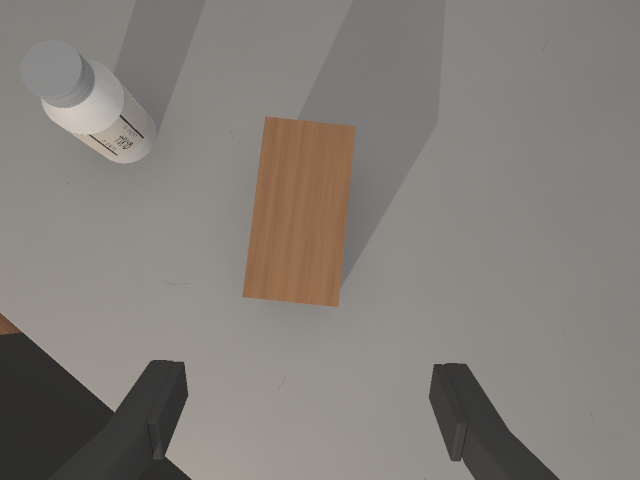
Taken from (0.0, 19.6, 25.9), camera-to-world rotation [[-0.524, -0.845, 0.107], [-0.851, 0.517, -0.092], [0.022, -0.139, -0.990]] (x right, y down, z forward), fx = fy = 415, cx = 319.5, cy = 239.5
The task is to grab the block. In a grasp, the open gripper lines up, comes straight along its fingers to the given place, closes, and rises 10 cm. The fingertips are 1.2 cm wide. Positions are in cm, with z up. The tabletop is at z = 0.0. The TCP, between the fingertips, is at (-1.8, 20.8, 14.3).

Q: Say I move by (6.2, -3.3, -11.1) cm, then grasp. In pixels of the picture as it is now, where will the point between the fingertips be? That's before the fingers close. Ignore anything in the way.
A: (302, 211)

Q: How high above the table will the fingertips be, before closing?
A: 3.2 cm

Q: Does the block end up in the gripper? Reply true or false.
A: true
